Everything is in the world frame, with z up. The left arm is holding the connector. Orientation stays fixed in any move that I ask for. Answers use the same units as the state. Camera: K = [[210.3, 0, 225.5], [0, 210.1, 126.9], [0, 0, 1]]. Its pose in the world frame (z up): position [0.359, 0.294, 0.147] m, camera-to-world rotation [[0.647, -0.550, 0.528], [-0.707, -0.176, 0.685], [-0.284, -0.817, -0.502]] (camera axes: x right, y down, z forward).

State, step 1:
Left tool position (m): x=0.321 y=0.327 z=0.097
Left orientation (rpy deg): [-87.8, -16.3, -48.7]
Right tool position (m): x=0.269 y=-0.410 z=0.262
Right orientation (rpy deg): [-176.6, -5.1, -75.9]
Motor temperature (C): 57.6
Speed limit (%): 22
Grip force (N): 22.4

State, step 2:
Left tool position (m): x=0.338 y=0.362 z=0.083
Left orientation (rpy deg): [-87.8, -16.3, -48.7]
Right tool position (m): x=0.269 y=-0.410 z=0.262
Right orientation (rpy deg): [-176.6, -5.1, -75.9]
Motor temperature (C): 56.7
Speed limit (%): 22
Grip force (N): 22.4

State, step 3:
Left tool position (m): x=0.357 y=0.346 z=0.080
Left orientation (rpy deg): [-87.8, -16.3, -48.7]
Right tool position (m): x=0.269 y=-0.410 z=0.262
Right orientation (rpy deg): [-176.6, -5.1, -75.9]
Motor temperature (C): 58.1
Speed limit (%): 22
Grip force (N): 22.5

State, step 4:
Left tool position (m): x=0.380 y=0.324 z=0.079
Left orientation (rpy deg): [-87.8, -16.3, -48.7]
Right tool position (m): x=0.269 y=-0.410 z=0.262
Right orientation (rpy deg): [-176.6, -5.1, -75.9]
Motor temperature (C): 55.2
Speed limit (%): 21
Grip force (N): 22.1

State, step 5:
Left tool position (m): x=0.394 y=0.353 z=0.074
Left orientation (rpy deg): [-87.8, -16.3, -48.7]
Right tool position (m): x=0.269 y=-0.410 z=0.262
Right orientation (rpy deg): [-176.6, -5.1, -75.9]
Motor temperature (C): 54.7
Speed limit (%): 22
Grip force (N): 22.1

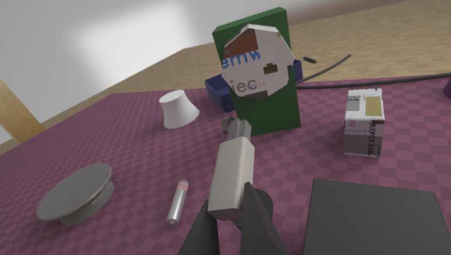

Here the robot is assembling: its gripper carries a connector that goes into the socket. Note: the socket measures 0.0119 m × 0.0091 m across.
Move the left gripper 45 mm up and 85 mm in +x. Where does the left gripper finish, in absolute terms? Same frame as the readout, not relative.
x=0.479 y=0.353 z=0.119
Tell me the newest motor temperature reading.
54.7 C
